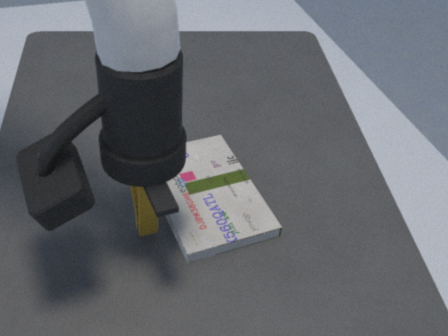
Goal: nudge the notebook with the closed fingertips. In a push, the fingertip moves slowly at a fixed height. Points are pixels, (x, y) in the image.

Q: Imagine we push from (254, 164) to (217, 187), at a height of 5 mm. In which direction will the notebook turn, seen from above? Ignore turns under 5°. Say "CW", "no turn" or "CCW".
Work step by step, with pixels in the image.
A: In the image, it goes mostly left.
The center of mass is at (205, 192).
The push's line passes through the center of mass.
Pushing left, through the center of mass, slides it with almost no turn.
Answer: no turn
